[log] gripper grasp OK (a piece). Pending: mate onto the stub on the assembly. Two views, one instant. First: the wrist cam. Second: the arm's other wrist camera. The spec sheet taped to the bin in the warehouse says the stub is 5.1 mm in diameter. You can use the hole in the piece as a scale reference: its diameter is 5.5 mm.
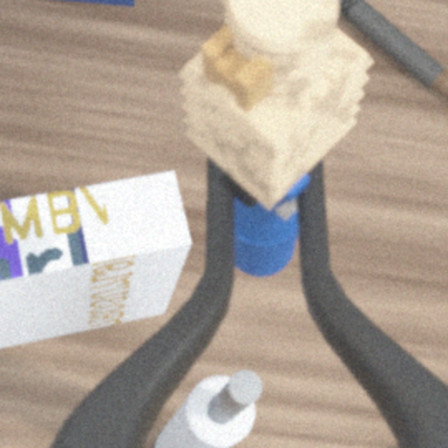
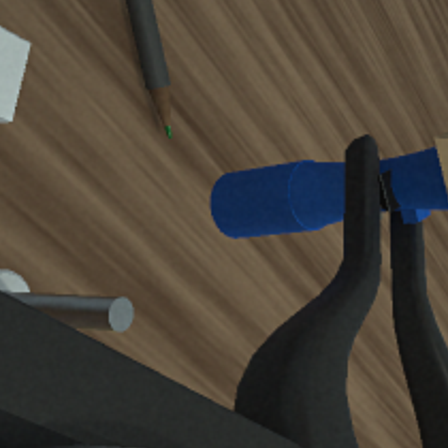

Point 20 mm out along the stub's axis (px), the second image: (230, 321)
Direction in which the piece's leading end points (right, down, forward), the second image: [-0.79, 0.11, 0.60]
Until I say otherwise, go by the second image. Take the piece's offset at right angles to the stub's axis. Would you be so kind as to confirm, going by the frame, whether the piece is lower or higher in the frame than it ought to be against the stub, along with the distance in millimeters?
Higher, 16 mm
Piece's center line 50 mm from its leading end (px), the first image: (274, 89)
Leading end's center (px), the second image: (233, 205)
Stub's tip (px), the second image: (121, 314)
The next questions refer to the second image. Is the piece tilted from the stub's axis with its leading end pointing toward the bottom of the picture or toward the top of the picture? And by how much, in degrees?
Down, 4.0°
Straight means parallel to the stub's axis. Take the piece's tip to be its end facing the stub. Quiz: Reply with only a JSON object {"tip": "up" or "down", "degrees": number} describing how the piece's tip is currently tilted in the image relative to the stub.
{"tip": "down", "degrees": 4.0}
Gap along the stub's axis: 14 mm
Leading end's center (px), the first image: (260, 244)
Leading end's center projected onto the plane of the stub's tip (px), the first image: (244, 269)
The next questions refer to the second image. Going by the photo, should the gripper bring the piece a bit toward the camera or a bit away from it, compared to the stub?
A bit toward the camera, 8 mm.
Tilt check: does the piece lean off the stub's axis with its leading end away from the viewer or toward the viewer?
Away
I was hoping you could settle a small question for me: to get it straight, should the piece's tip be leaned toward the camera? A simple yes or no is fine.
Yes
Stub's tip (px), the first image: (245, 386)
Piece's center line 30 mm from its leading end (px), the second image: (399, 183)
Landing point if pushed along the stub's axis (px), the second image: (162, 207)
